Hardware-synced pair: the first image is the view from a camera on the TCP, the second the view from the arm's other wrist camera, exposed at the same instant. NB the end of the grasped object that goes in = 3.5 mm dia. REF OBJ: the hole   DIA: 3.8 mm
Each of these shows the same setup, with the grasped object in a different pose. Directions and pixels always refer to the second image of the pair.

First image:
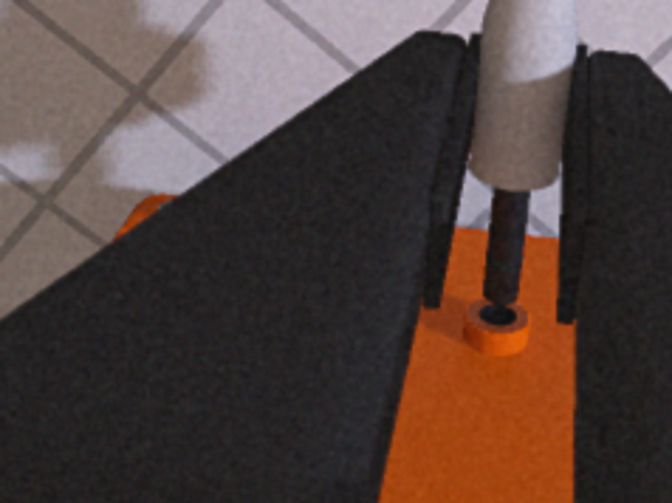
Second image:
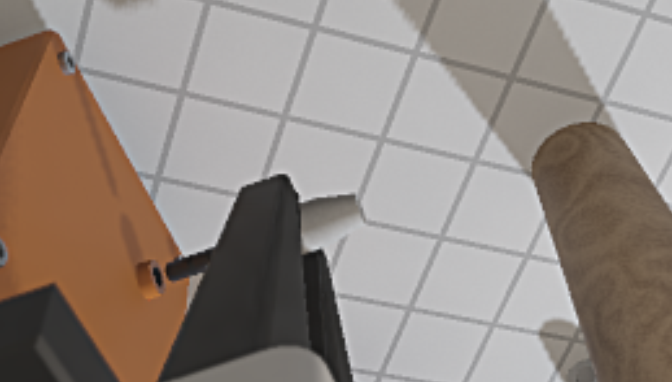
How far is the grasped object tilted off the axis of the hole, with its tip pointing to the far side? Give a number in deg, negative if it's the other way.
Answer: 0.0
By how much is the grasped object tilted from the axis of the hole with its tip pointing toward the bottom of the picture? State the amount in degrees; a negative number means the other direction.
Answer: 0.0
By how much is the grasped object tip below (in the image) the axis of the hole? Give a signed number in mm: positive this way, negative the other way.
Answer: 0.0
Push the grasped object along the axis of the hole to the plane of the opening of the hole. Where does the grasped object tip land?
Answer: (157, 276)

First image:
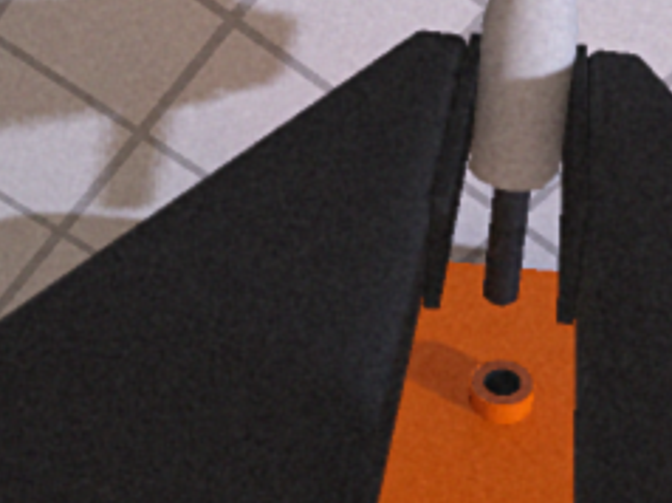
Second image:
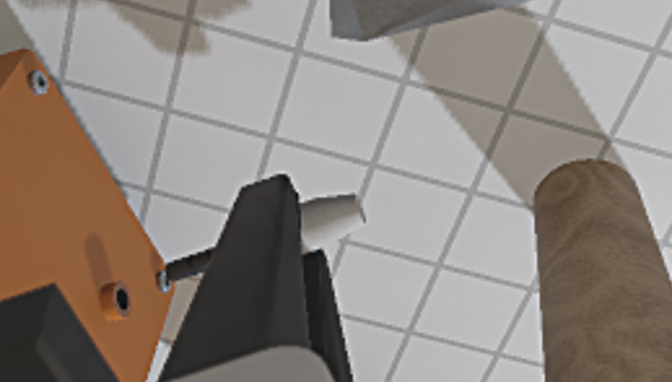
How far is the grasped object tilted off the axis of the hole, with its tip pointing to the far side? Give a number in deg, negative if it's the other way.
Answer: -8.1
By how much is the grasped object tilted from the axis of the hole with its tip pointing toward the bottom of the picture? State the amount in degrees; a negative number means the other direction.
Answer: 3.9
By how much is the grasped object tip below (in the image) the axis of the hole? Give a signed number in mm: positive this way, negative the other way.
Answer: -2.3
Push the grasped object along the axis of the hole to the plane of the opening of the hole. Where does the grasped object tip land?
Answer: (124, 284)
